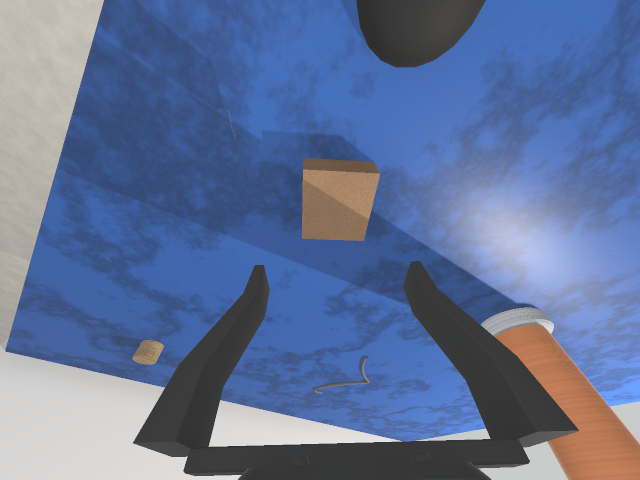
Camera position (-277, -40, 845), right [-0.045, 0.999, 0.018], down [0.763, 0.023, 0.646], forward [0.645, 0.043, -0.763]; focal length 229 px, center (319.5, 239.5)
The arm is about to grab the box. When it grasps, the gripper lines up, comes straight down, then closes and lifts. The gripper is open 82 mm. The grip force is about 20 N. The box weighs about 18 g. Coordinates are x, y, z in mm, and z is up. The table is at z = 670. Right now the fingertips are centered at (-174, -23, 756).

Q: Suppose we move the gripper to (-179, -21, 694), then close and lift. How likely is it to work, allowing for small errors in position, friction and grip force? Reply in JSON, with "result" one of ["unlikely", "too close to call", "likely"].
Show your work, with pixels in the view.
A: Open fingertips: (282, 212) and (387, 210)
Their height above the table: 24 mm
Way in: clear.
Between the pads: nothing. They close 2 mm short of it.
Answer: {"result": "unlikely"}
